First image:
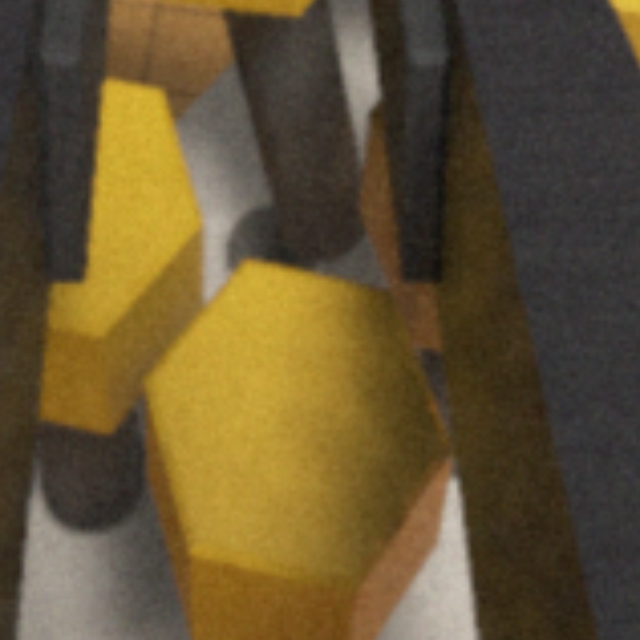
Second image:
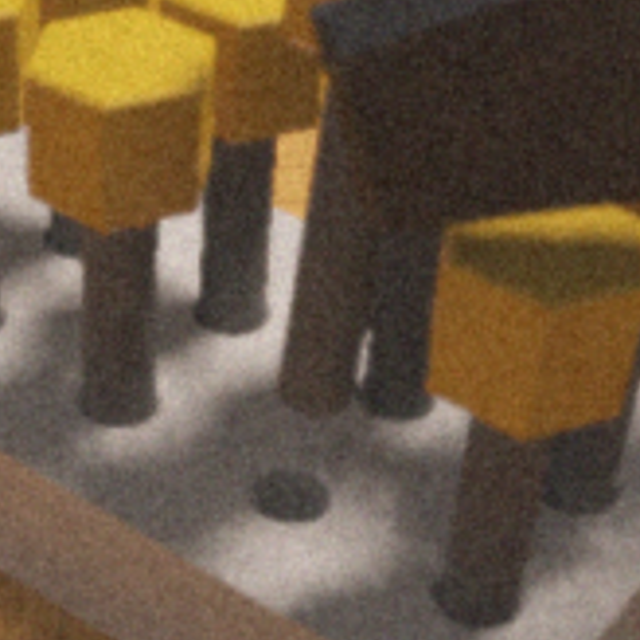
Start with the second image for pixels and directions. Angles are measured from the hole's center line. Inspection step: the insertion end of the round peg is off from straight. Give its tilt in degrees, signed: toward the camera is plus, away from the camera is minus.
-8°
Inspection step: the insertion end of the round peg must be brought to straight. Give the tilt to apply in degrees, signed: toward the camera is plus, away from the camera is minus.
8°
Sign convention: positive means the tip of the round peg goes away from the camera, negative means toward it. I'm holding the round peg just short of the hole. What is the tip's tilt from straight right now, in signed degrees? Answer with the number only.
8
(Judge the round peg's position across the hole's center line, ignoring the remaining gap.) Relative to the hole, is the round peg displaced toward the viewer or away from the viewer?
Away from the viewer
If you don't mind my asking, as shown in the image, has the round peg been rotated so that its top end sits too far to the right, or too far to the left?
Its top end sits 4° too far to the right.
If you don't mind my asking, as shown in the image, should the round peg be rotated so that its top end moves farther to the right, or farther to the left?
Its top end should move 4° farther to the left.
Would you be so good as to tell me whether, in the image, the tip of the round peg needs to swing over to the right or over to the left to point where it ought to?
It needs to swing 4° over to the right.
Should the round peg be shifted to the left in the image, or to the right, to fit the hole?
It should be shifted to the left.
